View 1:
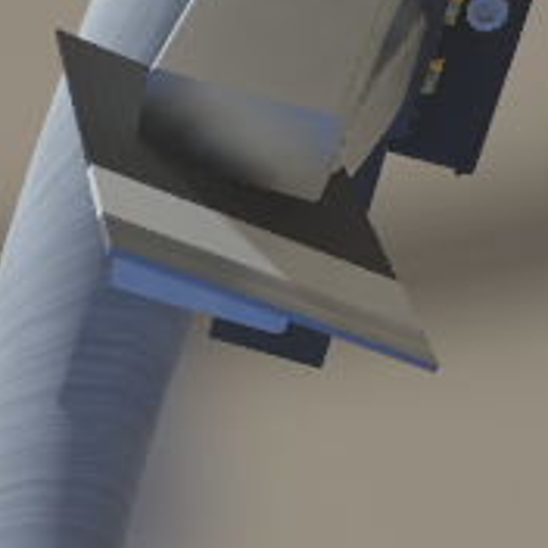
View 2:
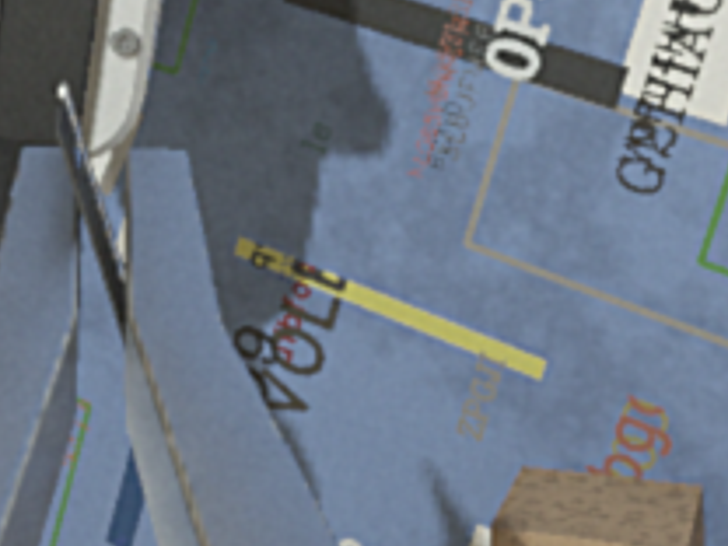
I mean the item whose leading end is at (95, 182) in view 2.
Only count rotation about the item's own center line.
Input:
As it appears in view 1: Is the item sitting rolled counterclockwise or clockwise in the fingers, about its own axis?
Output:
Clockwise
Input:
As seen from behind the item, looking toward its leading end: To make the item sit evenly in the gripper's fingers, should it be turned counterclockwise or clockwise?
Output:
Clockwise
